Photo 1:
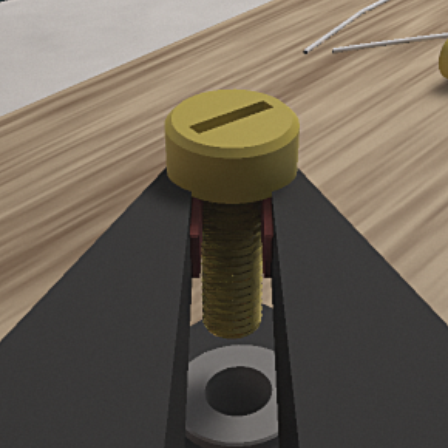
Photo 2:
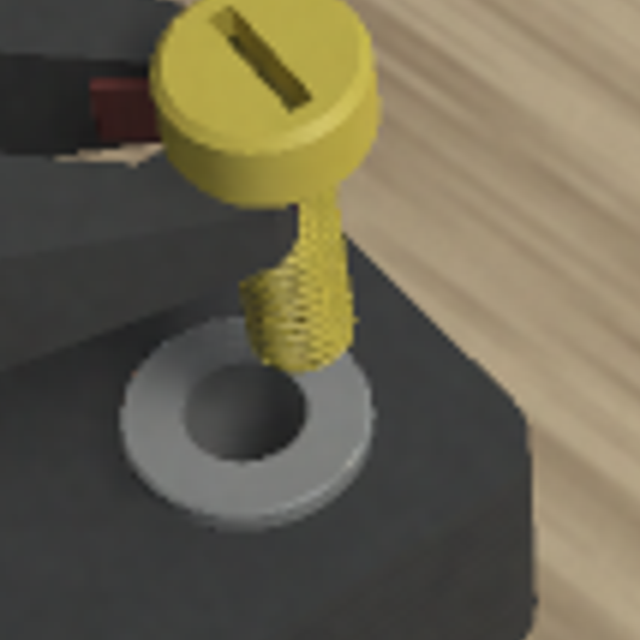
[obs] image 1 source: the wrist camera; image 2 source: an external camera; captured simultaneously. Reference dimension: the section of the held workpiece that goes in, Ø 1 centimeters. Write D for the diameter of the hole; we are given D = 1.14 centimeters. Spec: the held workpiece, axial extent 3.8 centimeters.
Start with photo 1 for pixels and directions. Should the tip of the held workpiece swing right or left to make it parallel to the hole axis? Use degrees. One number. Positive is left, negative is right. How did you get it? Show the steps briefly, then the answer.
Tip at (231, 319)
30 mm back along its center line: (232, 167)
If it were straight, that would be at (220, 164)
The difference has a component of 11.5 px right
At about 6.83 px/mm, that's 11.5 / 6.83 = 1.7 mm
Its upper end leans asin(1.7 / 30) = 3° that way, so its tip points left
So: -3
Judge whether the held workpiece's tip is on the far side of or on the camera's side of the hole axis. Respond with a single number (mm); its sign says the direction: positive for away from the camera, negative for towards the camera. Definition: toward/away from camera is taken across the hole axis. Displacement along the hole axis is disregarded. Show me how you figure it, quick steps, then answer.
Photo 1: tip at (231, 319), hole at (238, 390)
Photo 2: tip at (301, 330), hole at (245, 412)
Let g be the gap along the axis, d the offset away from photo 1's camera, and s the offset to the right in photo 1
s ≈ -0.2 mm
In photo 1 it looks 11.5 mm out along the axis: 0.7 g + 0.72 d = 11.5
In photo 2 it looks 5.6 mm across the axis (right is positive): 1.0 d - 0.07 s = 5.6
Solving: g = 10.7 mm, d = 5.6 mm
So: +5.6
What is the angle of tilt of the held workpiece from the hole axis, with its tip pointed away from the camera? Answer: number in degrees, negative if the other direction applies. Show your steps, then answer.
If it were straight, the held workpiece would be seen about 49° from end-on
It's seen about 47° from end-on
Its upper end leans 49 - 47 = 2° towards the camera, so its tip points away from the camera
So: +2
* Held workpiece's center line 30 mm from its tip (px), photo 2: (269, 120)
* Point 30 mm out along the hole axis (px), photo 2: (225, 191)
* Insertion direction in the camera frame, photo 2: [0.03, 0.76, 0.64]
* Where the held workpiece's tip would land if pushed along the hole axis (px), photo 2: (307, 407)
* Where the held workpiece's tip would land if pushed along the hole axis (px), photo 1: (235, 366)
